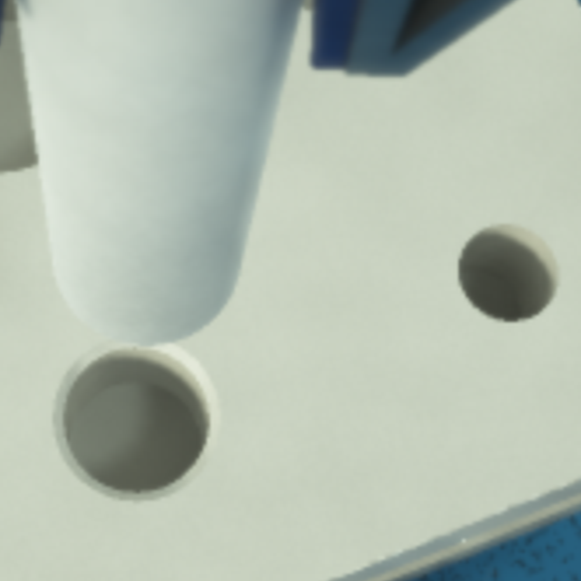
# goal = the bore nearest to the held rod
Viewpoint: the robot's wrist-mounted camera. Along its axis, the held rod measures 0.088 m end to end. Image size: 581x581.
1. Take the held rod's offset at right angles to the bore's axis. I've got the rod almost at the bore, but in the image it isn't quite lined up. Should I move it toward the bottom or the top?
bottom
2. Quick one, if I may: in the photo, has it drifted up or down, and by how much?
Up, 1.8 mm
